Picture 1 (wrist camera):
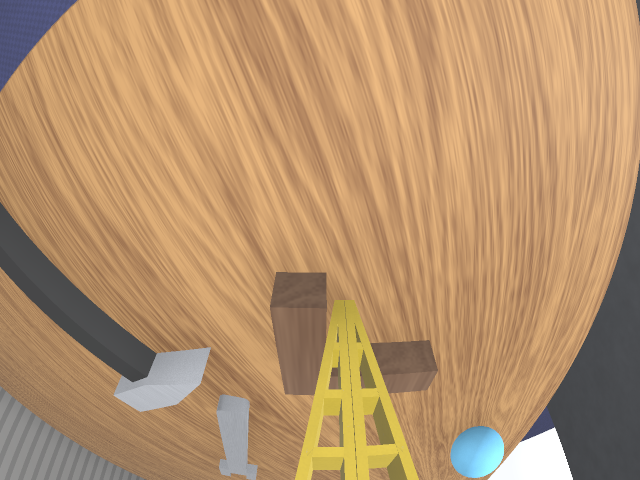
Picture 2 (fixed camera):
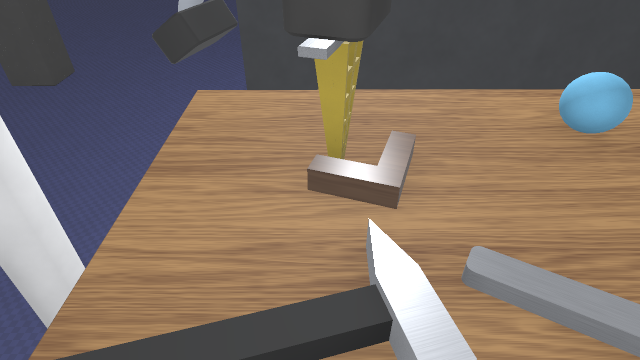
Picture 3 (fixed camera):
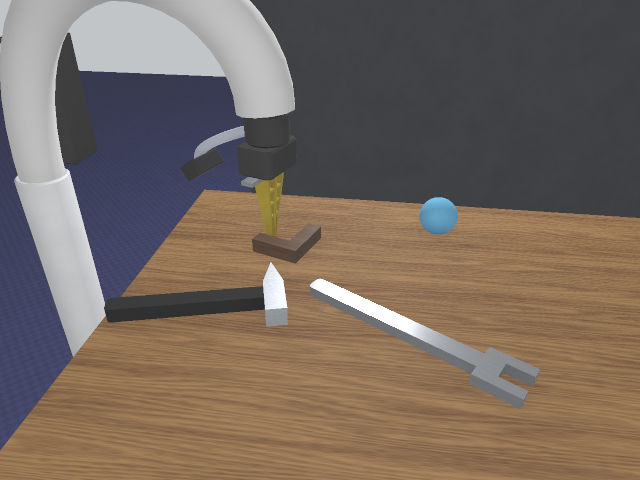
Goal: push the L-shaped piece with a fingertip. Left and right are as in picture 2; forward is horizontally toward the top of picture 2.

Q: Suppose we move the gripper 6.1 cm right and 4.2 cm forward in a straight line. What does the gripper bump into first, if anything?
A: The L-shaped piece
